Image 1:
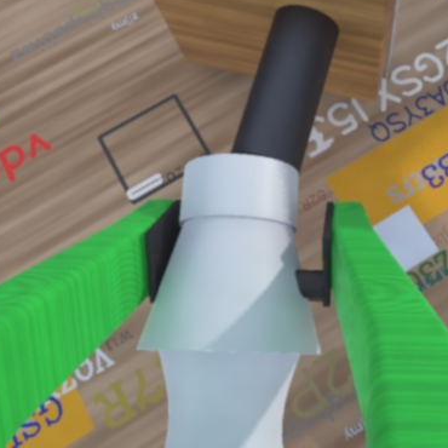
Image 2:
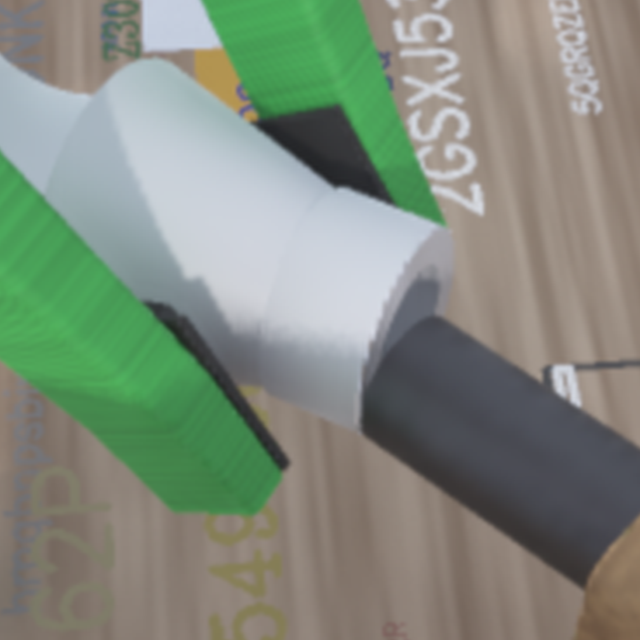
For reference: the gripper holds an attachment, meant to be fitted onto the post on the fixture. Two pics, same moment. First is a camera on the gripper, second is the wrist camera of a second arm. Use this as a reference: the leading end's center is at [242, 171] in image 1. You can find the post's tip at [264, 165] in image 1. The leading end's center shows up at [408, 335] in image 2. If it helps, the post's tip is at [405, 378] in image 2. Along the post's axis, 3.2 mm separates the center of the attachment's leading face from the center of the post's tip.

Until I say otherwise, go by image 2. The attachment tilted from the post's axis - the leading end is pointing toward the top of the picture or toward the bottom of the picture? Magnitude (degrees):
Up, 11 degrees

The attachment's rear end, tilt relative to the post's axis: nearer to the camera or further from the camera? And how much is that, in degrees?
Nearer, 7 degrees

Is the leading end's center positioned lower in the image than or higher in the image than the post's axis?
Higher
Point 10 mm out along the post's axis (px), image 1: [252, 204]
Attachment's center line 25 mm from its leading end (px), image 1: [235, 275]
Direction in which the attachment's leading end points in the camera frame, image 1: [0.02, -0.96, 0.30]
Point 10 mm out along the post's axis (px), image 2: [344, 337]
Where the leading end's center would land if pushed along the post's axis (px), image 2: [428, 348]
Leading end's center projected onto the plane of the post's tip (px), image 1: [246, 159]

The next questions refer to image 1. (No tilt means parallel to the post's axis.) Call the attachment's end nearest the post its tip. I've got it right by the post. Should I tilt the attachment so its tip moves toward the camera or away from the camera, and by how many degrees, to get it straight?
Tip toward the camera, 3°

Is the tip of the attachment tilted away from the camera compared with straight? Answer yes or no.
yes

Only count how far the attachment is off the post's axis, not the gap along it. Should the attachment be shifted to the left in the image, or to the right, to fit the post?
It should be shifted to the right.
